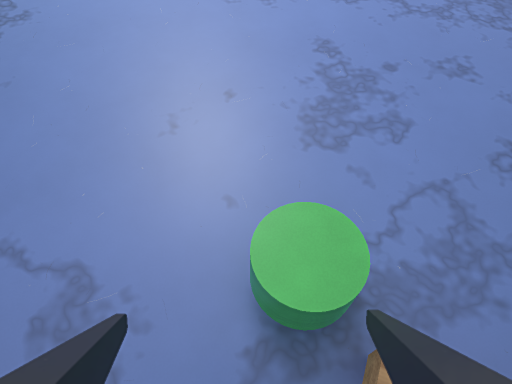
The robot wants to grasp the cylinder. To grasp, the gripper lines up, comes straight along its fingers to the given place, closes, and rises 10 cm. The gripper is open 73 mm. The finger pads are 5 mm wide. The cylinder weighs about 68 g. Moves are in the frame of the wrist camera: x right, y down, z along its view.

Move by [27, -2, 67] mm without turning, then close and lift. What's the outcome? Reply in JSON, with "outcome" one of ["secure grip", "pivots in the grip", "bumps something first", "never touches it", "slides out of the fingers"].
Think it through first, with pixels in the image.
Open fingertips: [231, 268] and [379, 266]
Their height above the table: 19 mm
Way in: clear.
The fingers overlap it by 19 mm from their tips.
Width at the pads: 55 mm
Once gripped, the pads press on it head-on.
Weight: about 68 g
Center of mass: [305, 264]
The pads can hold that.
Answer: {"outcome": "secure grip"}
